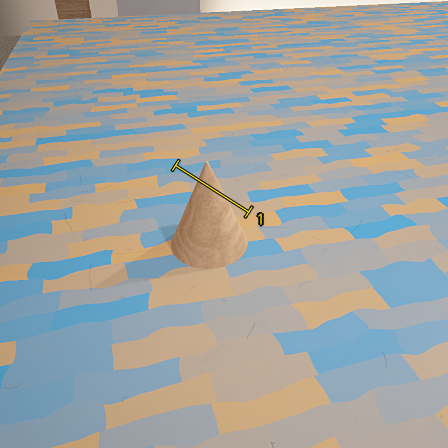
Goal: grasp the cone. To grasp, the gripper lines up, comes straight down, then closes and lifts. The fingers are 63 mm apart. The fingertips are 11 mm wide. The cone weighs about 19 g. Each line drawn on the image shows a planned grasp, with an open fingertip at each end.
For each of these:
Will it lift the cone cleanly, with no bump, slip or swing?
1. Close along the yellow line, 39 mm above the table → Yes.
